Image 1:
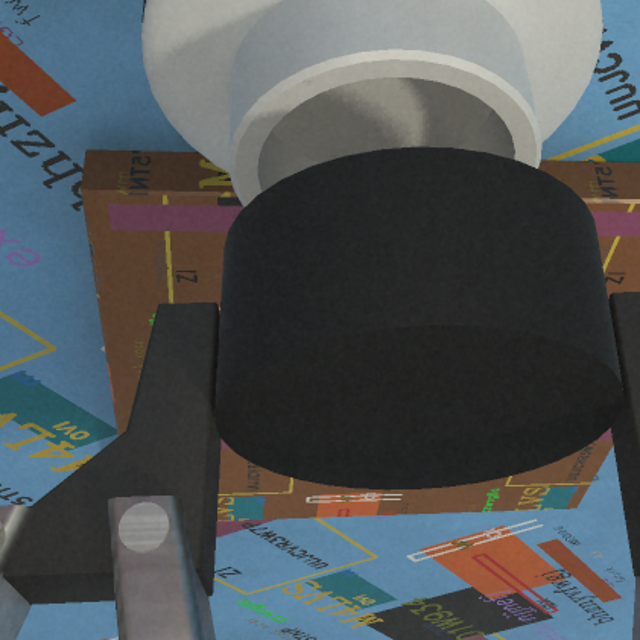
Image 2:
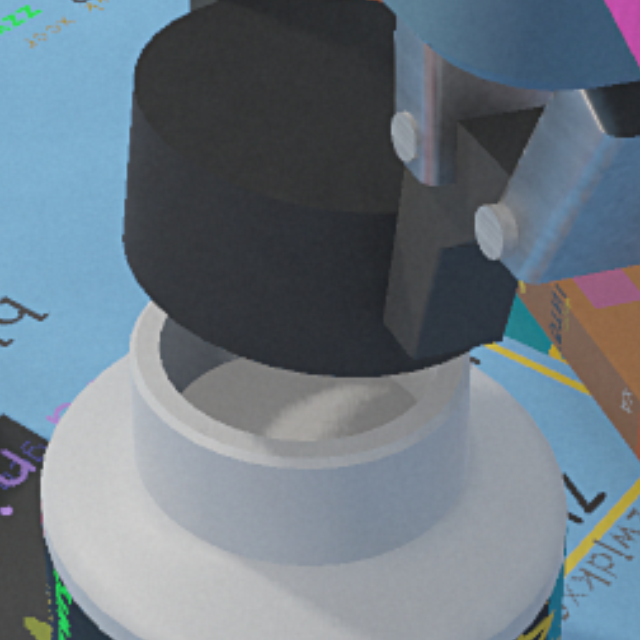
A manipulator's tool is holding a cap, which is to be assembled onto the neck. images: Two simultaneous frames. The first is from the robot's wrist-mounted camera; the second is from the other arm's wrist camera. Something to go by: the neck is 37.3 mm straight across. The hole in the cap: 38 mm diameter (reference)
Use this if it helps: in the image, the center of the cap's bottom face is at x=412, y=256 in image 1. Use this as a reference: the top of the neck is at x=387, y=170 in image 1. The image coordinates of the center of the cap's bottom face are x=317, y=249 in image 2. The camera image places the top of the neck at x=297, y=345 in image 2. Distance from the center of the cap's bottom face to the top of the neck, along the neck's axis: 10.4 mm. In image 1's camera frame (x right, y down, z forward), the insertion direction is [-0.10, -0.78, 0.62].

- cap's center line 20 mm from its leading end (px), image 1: x=420, y=418
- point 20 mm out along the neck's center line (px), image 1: x=401, y=310
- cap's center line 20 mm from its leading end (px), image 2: x=335, y=94
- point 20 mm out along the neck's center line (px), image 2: x=296, y=193
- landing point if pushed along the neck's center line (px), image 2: x=317, y=326
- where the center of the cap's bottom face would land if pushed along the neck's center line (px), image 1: x=404, y=188
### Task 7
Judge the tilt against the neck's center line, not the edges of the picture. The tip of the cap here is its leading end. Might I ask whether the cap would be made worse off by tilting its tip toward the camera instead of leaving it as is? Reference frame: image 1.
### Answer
Yes
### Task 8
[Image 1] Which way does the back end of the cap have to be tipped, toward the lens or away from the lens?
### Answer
Toward the lens
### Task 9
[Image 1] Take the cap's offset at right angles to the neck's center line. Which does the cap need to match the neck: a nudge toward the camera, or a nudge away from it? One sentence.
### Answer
It needs a nudge toward the camera.
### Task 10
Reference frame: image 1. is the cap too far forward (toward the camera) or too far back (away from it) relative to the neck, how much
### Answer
too far back, 3.6 mm
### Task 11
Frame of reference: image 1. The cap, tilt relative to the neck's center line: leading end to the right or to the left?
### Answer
right
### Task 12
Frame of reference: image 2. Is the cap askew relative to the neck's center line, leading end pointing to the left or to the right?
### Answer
left
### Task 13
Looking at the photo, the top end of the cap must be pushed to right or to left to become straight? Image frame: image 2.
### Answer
left
